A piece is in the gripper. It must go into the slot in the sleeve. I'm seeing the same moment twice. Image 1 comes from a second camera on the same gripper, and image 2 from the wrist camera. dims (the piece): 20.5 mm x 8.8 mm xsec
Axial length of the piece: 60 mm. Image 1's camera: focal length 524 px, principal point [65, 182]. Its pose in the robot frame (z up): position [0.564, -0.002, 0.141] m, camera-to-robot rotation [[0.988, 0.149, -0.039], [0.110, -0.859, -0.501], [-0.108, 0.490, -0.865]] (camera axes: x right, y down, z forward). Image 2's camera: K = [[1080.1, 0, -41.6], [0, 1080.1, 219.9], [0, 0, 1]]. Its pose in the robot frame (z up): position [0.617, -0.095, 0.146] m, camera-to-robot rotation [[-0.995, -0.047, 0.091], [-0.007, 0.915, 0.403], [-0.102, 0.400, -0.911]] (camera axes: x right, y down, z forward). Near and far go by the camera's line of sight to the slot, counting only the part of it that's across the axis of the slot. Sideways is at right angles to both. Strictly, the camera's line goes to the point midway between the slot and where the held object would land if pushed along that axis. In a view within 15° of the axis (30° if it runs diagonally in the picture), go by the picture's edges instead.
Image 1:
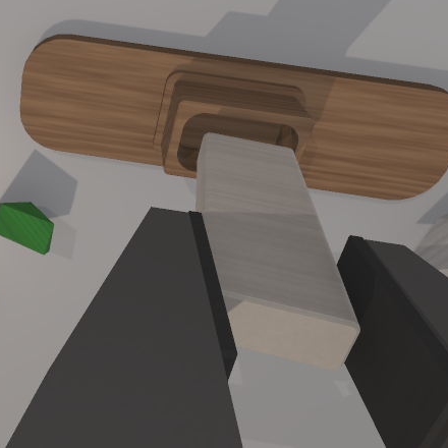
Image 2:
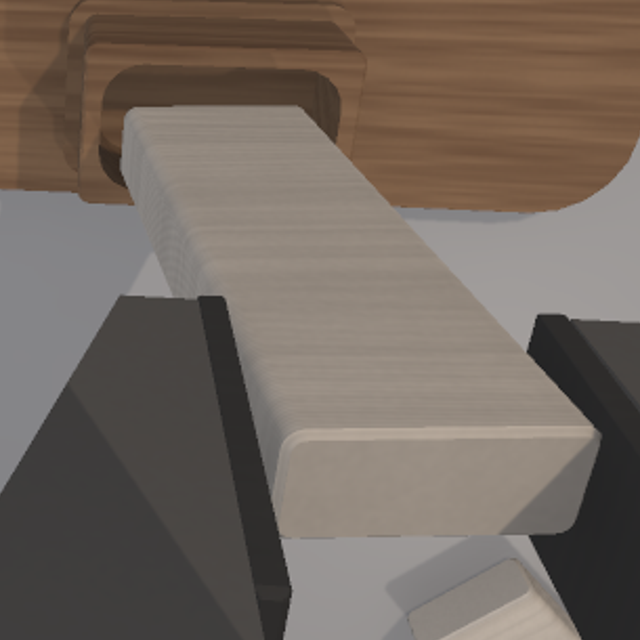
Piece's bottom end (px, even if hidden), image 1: [244, 156]
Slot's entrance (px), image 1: [236, 148]
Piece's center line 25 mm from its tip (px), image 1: [252, 207]
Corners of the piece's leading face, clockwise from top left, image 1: [206, 133], [292, 149], [281, 179], [198, 162]
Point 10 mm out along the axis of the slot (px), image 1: [244, 167]
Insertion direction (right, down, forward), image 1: [0.11, -0.49, 0.86]
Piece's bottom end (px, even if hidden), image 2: [211, 141]
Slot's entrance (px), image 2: [217, 131]
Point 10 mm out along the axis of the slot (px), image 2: [228, 161]
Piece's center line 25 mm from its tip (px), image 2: [275, 240]
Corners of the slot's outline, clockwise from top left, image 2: [104, 62], [347, 71], [327, 198], [96, 188]
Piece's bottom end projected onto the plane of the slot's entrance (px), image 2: [207, 130]
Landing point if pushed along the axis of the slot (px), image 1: [241, 149]

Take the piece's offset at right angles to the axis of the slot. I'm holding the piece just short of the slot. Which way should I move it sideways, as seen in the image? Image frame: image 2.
Right.

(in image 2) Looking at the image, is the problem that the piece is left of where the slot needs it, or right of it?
It's left of it.

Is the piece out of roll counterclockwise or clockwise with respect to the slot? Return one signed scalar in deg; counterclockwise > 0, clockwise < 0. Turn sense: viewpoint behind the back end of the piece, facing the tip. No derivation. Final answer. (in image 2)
0

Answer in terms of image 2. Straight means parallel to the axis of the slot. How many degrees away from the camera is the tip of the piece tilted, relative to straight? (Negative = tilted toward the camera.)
-5°

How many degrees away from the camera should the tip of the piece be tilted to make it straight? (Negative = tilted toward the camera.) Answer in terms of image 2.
5°
